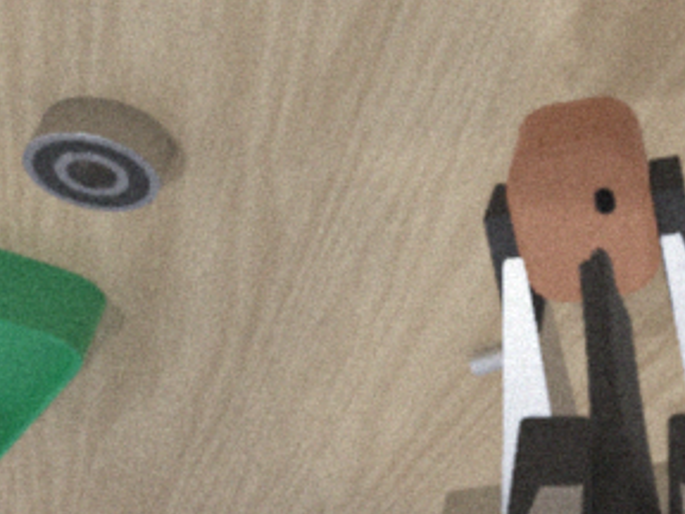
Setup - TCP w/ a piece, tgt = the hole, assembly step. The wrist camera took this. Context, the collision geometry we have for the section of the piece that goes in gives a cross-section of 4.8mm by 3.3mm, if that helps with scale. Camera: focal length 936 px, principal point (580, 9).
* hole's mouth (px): (604, 201)
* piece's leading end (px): (601, 261)
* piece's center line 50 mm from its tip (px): (620, 431)
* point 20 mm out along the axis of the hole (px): (604, 253)
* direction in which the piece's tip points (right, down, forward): [-0.02, -0.11, 0.99]
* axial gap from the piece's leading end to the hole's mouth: 28.5 mm
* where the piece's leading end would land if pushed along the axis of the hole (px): (602, 185)

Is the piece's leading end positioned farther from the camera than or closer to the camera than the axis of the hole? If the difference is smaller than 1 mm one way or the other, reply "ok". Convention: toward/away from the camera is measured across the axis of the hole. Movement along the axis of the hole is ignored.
closer

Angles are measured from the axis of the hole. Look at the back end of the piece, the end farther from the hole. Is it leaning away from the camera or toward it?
Toward it

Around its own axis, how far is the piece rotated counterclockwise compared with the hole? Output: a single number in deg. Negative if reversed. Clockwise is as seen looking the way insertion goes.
+13.1

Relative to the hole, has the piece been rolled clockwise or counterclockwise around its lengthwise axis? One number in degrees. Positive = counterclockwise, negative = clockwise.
+13.1
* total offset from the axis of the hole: 3.3 mm
